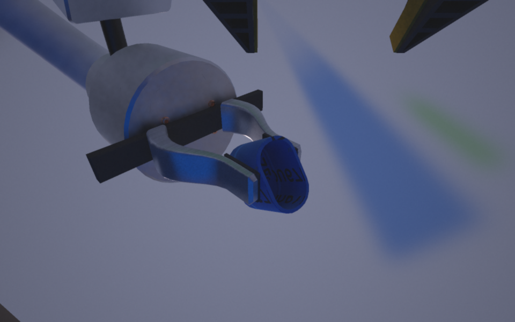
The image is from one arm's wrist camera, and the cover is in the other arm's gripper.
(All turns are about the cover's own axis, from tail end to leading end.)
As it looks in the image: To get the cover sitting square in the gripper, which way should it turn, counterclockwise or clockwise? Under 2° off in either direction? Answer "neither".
neither
